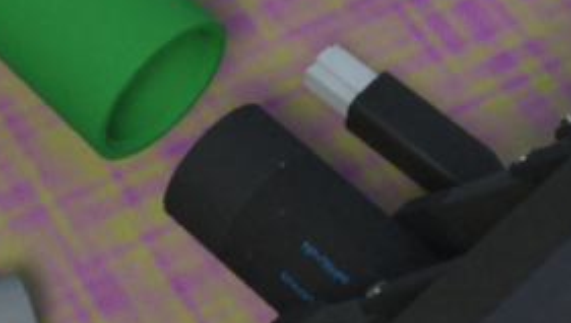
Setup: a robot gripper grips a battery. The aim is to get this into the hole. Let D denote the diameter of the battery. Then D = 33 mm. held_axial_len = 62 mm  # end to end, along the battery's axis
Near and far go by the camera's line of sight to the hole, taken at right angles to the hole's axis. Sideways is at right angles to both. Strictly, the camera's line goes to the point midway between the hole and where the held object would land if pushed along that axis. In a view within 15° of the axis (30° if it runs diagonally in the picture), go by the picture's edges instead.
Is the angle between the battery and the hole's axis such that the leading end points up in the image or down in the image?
down
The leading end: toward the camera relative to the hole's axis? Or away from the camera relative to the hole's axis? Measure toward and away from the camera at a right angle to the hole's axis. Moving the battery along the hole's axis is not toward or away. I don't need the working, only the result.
toward
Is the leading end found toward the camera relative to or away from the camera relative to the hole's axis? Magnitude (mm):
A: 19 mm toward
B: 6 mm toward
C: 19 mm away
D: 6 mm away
B
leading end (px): [212, 158]
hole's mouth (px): [163, 92]
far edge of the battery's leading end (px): [229, 174]
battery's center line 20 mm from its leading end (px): [275, 213]
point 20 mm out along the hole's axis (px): [221, 146]
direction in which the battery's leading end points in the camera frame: [-0.68, -0.57, 0.46]
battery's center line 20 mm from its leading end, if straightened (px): [273, 215]
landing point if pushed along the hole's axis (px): [145, 96]
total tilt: 2°
